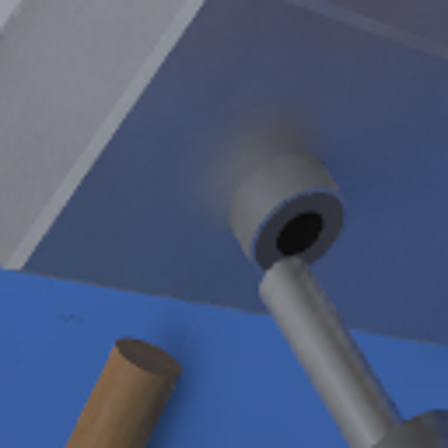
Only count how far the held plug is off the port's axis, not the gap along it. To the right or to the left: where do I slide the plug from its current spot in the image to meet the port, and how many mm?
To the right, 2.9 mm
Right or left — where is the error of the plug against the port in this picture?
Left
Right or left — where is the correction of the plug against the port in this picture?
Right
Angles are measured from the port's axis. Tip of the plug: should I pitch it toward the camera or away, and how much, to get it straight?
Away, 5°
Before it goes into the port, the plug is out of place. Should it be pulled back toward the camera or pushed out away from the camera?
Pushed out
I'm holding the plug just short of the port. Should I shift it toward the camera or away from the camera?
I should shift it away from the camera.
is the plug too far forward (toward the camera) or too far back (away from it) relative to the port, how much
too far forward, 9.0 mm
